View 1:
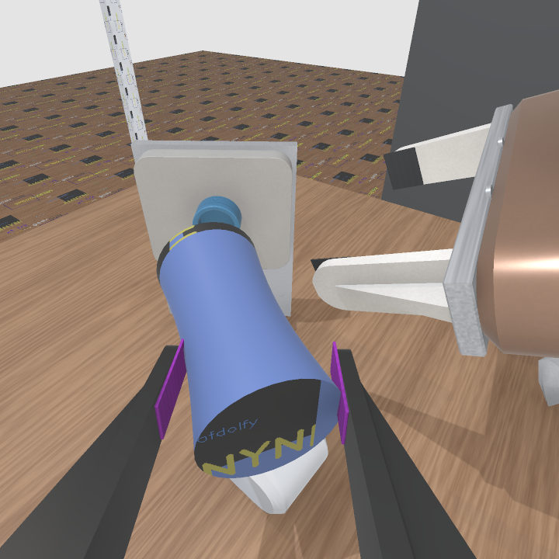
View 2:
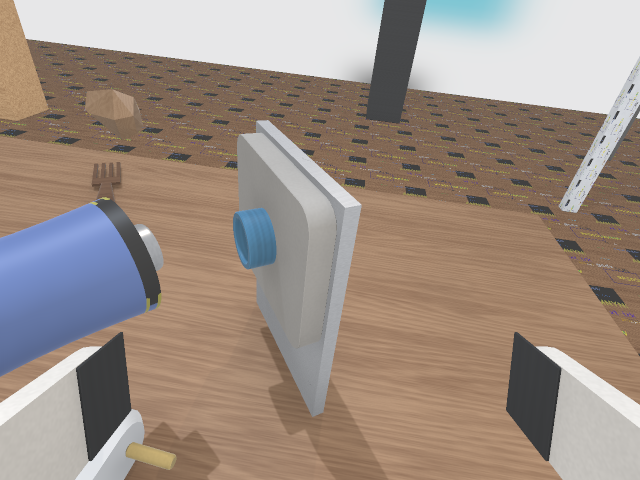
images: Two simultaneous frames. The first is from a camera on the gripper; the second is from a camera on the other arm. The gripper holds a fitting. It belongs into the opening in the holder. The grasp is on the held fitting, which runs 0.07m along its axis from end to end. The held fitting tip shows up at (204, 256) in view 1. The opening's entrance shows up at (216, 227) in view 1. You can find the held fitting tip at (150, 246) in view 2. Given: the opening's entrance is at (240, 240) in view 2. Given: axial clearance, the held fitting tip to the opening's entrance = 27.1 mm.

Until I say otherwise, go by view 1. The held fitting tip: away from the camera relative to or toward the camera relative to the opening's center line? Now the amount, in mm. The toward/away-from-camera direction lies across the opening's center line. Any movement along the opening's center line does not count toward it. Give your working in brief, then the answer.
View 1: leading end at (204, 256), opening at (216, 227)
View 2: leading end at (150, 246), opening at (240, 240)
Let g be the gap along the axis, d the offset away from view 1's camera, and s the offset to the right in view 1
s ≈ -1.1 mm
In view 1 it looks 10.8 mm out along the axis: 0.54 g + 0.84 d + 0.01 s = 10.8
In view 2 it looks 25.7 mm out along the axis: 0.98 g + 0.18 d - 0.12 s = 25.7
Solving: g = 26.9 mm, d = -4.4 mm
Answer: toward, 4.4 mm
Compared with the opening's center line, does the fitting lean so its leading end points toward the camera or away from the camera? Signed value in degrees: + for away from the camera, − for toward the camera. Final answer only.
8
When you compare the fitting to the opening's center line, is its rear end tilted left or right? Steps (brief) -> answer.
Leading end at (204, 256)
50 mm back along its center line: (246, 363)
If it were straight, that would be at (170, 373)
The difference has a component of 69.8 px right
At about 3.99 px/mm, that's 69.8 / 3.99 = 17.5 mm
Its rear end leans asin(17.5 / 50) = 20° that way, so its leading end points left
Answer: right
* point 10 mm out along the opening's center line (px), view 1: (212, 240)
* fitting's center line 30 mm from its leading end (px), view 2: (30, 294)
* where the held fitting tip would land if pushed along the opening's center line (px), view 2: (240, 230)
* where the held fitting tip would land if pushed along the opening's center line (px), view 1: (216, 217)
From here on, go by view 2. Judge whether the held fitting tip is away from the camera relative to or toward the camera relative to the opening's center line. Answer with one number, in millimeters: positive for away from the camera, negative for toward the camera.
-3.0
